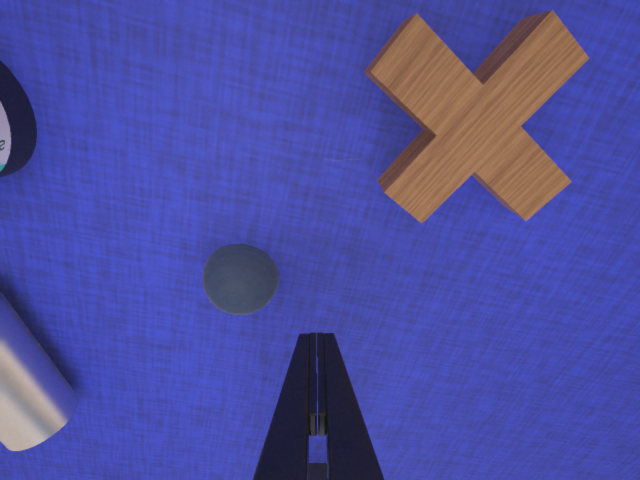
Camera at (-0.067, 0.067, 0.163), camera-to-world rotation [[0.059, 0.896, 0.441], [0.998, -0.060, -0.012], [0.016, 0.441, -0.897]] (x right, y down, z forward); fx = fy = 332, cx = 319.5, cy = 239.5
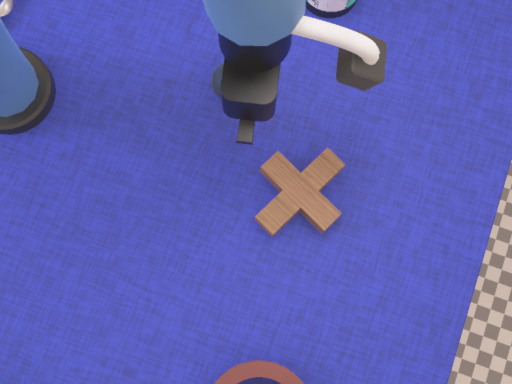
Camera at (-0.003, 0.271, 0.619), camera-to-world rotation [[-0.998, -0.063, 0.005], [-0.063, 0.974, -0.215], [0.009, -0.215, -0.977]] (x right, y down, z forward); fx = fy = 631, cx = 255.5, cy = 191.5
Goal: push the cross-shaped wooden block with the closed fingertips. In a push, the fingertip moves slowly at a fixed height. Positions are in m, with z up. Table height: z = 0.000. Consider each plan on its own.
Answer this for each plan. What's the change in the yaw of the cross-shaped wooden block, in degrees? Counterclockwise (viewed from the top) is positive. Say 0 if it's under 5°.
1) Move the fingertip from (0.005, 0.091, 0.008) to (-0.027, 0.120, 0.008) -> 0
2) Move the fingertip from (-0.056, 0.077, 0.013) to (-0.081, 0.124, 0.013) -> -37
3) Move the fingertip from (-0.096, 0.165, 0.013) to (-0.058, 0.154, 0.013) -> -9
